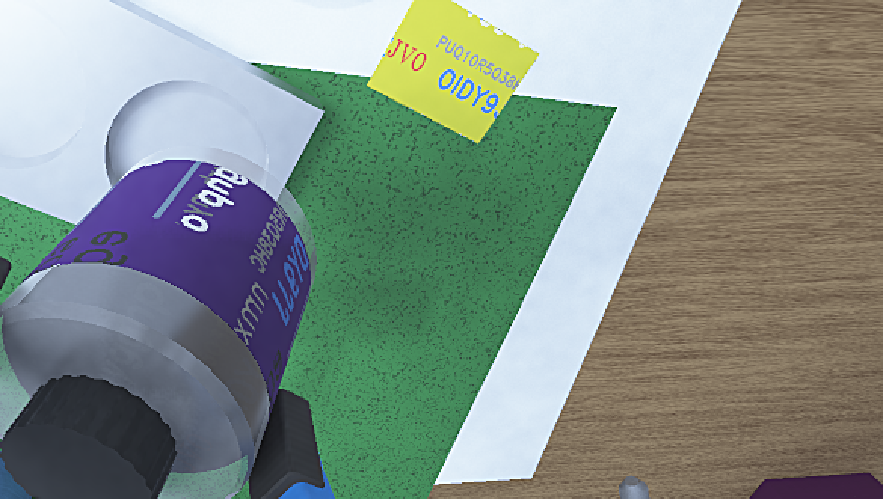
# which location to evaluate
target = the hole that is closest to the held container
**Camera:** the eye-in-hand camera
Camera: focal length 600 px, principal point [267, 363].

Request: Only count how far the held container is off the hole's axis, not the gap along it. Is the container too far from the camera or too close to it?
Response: Too close to the camera, by 17 mm.
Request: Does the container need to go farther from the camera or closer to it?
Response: Farther from the camera, by 17 mm.
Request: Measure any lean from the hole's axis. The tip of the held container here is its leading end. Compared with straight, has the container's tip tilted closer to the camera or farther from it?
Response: Closer to the camera.
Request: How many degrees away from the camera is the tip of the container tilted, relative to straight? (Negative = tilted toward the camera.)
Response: -4°
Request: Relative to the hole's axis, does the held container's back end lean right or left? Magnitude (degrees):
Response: Left, 18°
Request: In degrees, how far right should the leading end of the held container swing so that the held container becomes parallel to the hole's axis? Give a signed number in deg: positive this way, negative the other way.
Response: -18
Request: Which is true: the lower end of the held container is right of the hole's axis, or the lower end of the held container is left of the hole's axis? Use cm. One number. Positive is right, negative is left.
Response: 0.9
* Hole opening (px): [187, 166]
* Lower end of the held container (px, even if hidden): [213, 247]
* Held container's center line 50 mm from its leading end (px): [143, 365]
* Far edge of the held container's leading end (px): [210, 323]
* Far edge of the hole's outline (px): [186, 238]
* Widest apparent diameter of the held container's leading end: 202 px
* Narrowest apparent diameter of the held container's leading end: 161 px
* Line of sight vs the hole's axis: 22°
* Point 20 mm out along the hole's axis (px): [186, 186]
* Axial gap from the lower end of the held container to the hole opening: 9.6 cm
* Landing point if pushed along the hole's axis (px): [212, 127]
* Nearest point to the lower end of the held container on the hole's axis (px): [178, 296]
